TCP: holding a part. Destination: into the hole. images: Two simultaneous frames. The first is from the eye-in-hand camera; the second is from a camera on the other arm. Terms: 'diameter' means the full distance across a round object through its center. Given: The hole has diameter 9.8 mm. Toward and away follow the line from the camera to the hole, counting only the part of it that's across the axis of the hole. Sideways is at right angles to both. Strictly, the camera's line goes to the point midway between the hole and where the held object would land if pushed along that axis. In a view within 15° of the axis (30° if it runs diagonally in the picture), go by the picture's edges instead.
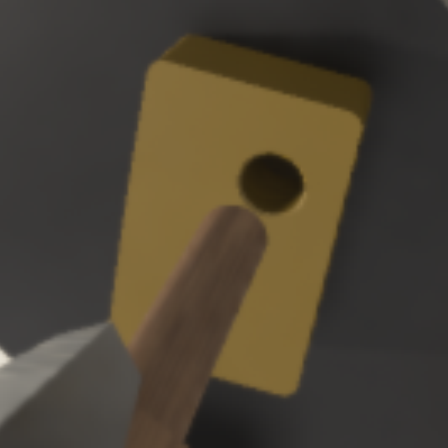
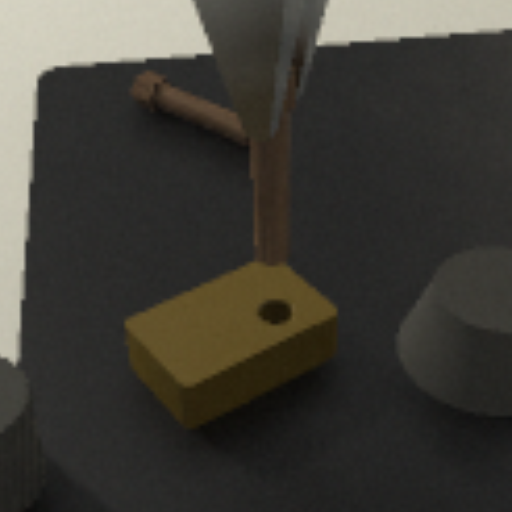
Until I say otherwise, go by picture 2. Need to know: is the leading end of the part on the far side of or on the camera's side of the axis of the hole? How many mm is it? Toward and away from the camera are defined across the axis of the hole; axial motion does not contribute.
far side, 1.3 mm

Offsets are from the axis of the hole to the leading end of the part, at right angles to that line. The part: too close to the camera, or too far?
Too far
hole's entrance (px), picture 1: (272, 185)
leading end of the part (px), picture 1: (233, 236)
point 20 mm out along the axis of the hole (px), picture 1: (243, 243)
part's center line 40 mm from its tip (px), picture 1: (144, 411)
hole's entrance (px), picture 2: (275, 311)
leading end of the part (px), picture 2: (272, 255)
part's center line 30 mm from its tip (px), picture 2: (270, 161)
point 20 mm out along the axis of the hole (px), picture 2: (275, 255)
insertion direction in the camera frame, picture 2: [0.04, 0.77, 0.63]
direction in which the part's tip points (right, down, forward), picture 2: [0.04, 0.77, 0.64]
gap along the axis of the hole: 19.0 mm
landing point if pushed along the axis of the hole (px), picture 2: (272, 308)
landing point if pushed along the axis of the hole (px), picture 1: (262, 182)

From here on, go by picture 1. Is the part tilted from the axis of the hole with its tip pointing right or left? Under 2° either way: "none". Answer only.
none
